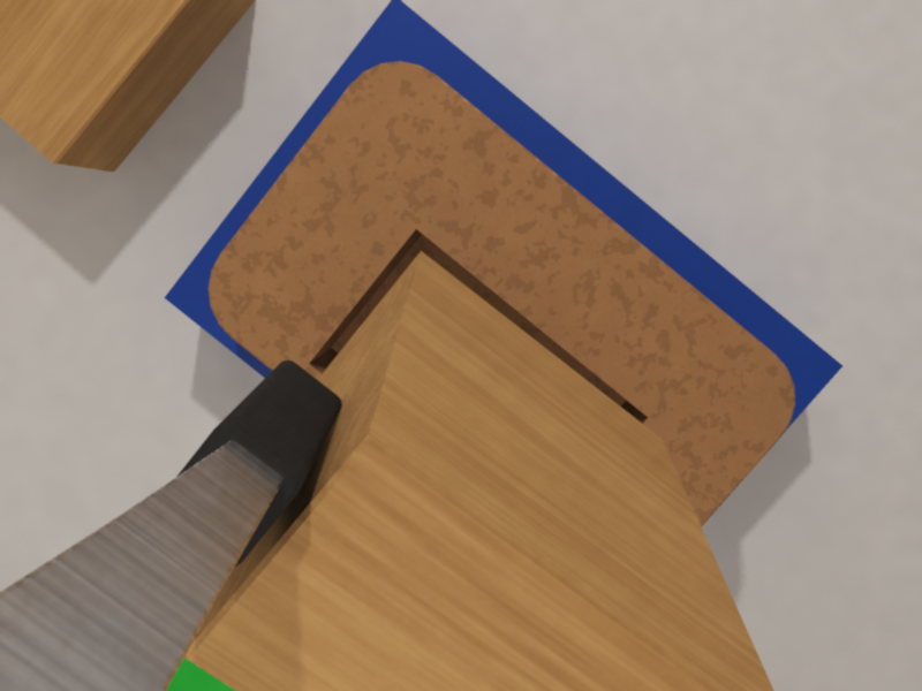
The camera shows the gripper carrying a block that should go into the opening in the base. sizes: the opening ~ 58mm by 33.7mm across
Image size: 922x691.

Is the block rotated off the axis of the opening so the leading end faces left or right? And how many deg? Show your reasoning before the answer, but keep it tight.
Leading end at [488, 411]
50 mm back along its center line: [490, 551]
If it were straight, that would be at [484, 483]
The difference has a component of 6.7 px right
At about 7.51 px/mm, that's 6.7 / 7.51 = 0.9 mm
Its rear end leans asin(0.9 / 50) = 1° that way, so its leading end points left
Answer: 1° left
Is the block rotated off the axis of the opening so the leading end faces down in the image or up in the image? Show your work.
Leading end at [488, 411]
50 mm back along its center line: [490, 551]
If it were straight, that would be at [484, 483]
The difference has a component of 70.3 px down in the image
At about 7.28 px/mm, that's 70.3 / 7.28 = 9.7 mm
Its rear end leans asin(9.7 / 50) = 11° that way, so its leading end points up in the image
Answer: up
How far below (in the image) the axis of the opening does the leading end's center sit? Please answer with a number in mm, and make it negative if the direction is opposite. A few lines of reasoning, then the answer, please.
Leading end at [488, 411], opening at [477, 390]
Gap along the axis ≈ 10.4 mm
Pushed straight in, it lands at [488, 400]
Its miss has a component of 10.5 px down in the image
Scale that way ≈ 5.04 px/mm
Offset = 10.5 / 5.04 = 2.1 mm
Answer: +2.1
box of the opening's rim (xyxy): [308, 228, 648, 546]
